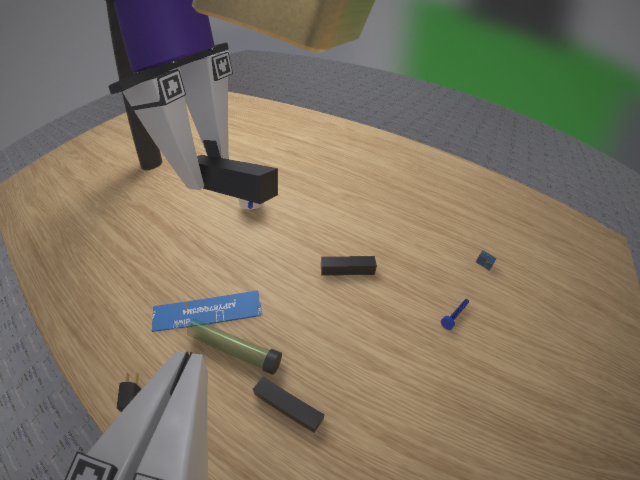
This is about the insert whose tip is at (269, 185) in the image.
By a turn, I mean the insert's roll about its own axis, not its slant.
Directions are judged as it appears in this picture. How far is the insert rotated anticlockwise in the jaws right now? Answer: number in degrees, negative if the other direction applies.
-13.7
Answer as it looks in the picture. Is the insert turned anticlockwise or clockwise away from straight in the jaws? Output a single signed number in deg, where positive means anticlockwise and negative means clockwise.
-13.7
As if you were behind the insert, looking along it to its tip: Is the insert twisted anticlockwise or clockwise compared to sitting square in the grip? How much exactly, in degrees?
Anticlockwise, 13.7°
